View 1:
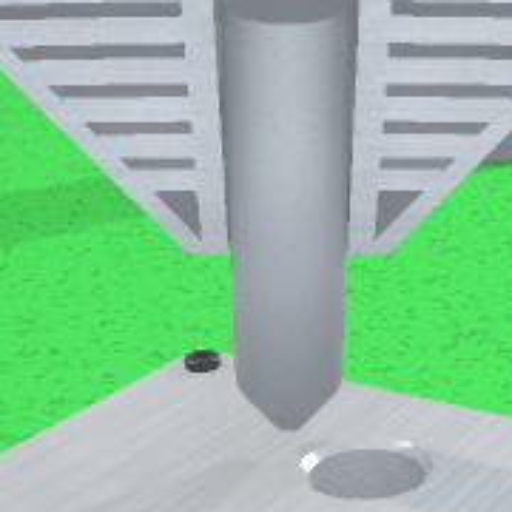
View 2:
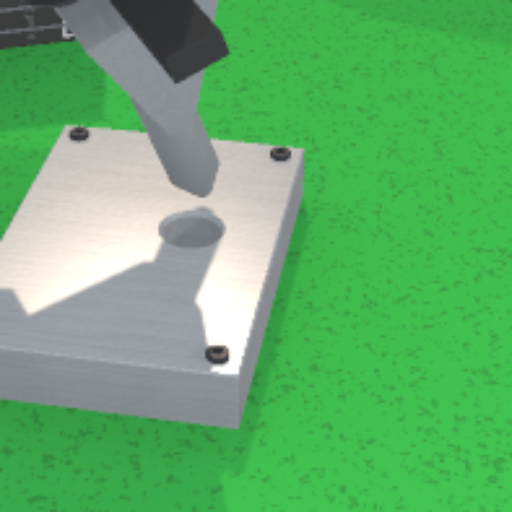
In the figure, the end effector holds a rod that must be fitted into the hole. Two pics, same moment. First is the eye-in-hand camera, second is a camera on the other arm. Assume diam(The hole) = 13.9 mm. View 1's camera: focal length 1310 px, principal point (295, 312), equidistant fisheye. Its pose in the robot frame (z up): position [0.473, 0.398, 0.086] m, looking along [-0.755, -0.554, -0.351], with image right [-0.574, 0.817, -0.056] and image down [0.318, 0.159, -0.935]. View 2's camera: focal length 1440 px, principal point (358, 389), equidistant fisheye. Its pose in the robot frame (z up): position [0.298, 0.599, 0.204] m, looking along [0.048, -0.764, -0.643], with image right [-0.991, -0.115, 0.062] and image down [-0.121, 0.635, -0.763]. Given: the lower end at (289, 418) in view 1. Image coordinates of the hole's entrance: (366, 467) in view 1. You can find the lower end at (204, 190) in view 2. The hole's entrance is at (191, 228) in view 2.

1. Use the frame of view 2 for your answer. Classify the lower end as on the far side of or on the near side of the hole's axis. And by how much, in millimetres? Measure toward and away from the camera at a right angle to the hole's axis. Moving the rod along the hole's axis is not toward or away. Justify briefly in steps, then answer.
View 2: lower end at (204, 190), hole at (191, 228)
View 1: lower end at (289, 418), hole at (366, 467)
Let g be the gap along the axis, d the offset away from view 2's camera, and s the offset to the right in view 2
s ≈ 3.0 mm
In view 2 it looks 9.1 mm out along the axis: 0.83 g + 0.56 d = 9.1
In view 1 it looks -9.2 mm across the axis (right is positive): -0.93 d + 0.36 s = -9.2
Solving: g = 3.5 mm, d = 11.1 mm
Answer: 11.1 mm to the far side

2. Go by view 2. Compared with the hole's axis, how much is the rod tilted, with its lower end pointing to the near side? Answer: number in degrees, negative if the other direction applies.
-12

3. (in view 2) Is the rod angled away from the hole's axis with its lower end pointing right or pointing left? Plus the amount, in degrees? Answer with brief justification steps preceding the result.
Lower end at (204, 190)
10 mm back along its center line: (190, 162)
If it were straight, that would be at (204, 155)
The difference has a component of 13.4 px left
At about 4.23 px/mm, that's 13.4 / 4.23 = 3.2 mm
Its tail end leans asin(3.2 / 10) = 19° that way, so its lower end points right
Answer: 19 degrees right
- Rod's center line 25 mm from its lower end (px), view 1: (288, 261)
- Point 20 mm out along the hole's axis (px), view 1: (360, 309)
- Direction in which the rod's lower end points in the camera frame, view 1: [0.00, 0.74, 0.67]
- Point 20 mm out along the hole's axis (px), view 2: (191, 156)
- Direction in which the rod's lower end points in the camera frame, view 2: [0.24, 0.58, 0.78]
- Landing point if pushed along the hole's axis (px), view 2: (204, 203)
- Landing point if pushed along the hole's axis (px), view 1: (290, 444)
